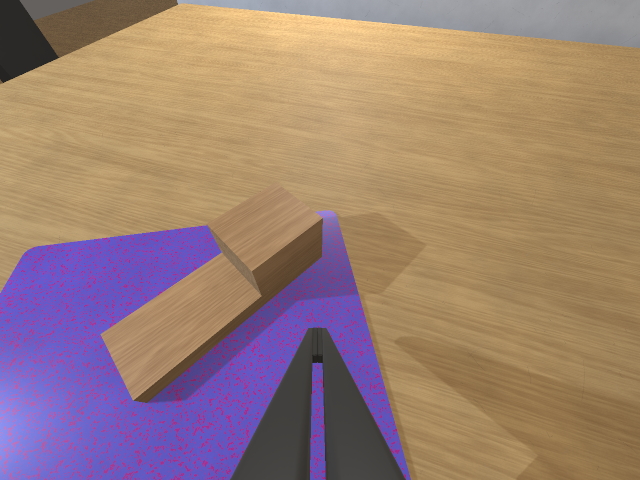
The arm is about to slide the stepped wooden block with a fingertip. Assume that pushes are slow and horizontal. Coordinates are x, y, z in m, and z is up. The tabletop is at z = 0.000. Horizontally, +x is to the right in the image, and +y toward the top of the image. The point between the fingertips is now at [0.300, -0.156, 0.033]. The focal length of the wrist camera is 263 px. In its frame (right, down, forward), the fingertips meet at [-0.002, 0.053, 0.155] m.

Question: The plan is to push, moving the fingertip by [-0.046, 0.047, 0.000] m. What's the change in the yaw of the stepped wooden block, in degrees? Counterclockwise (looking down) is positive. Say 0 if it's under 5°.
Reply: 0
